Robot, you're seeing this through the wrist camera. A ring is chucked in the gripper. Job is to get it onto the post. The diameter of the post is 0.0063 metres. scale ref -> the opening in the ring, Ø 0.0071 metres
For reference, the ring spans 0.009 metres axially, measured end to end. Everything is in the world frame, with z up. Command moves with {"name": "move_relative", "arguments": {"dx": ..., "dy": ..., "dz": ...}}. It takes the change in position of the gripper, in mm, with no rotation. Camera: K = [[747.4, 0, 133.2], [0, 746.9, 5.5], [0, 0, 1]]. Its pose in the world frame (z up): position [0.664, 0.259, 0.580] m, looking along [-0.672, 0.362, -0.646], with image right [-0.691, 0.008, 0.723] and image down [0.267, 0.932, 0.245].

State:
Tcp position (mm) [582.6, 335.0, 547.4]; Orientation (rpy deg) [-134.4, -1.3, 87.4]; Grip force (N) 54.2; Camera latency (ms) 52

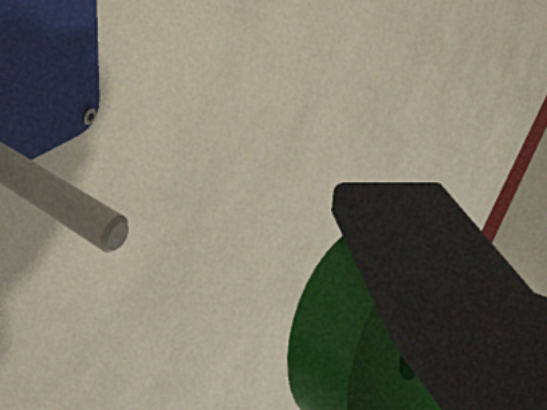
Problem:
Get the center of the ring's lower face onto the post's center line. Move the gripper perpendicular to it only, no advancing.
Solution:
{"name": "move_relative", "arguments": {"dx": 10.0, "dy": -0.4, "dz": 0.0}}
